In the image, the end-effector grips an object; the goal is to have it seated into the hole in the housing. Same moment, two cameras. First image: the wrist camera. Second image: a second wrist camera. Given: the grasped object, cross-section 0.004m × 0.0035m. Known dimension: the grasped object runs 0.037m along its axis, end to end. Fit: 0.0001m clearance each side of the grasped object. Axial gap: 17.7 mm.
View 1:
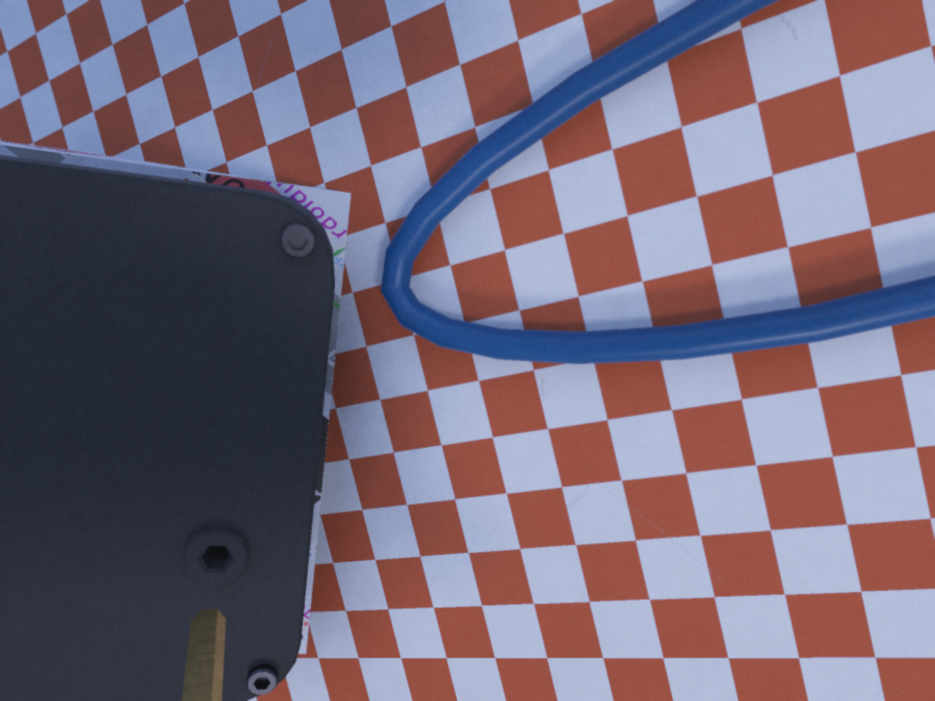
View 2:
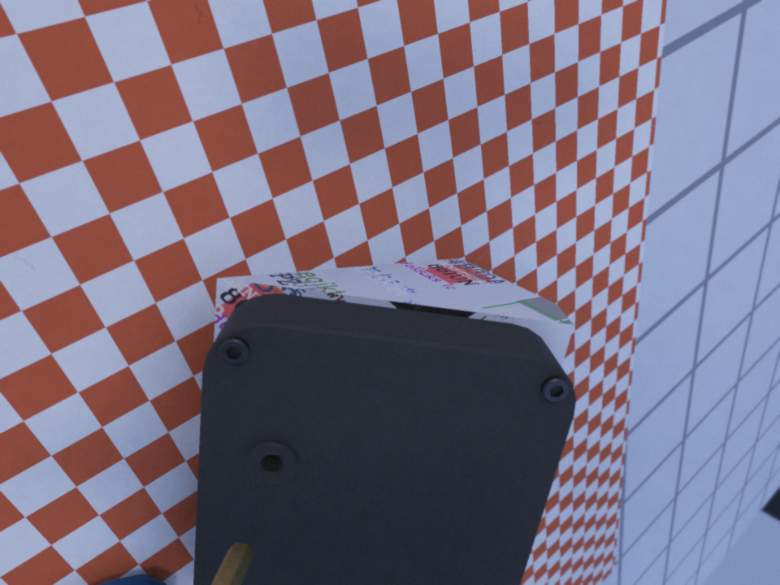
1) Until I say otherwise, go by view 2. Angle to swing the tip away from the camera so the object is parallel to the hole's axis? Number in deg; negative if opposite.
-7

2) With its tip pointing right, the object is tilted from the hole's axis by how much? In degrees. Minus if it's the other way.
+7

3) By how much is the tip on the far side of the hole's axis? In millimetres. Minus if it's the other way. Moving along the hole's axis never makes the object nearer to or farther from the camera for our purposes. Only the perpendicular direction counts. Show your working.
View 2: tip at [241, 552], hole at [271, 465]
View 1: tip at [208, 618], hole at [216, 558]
Let g be the gap along the axis, d the offset away from view 2's camera, and s the offset to the right in view 2
s ≈ -1.3 mm
In view 2 it looks 13.3 mm out along the axis: 0.63 g + 0.78 d + 0.01 s = 13.3
In view 1 it looks 7.0 mm out along the axis: 0.53 g - 0.85 d + 0.05 s = 7.0
Solving: g = 17.7 mm, d = 2.7 mm
Answer: +2.7
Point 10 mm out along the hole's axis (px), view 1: [204, 599]
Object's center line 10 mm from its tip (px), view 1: [203, 686]
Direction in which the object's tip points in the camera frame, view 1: [-0.28, -0.39, 0.88]
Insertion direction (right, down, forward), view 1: [-0.20, -0.25, 0.95]
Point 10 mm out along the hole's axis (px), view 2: [262, 504]
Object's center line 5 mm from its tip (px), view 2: [230, 575]
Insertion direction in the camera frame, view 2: [-0.04, -0.36, 0.93]
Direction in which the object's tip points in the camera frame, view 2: [0.05, -0.21, 0.98]
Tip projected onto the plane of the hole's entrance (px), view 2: [261, 475]
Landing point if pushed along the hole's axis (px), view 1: [228, 543]

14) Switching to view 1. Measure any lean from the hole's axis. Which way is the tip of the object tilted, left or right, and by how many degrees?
Left, 8 degrees

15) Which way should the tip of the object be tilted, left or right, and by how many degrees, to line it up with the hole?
Right, 8 degrees
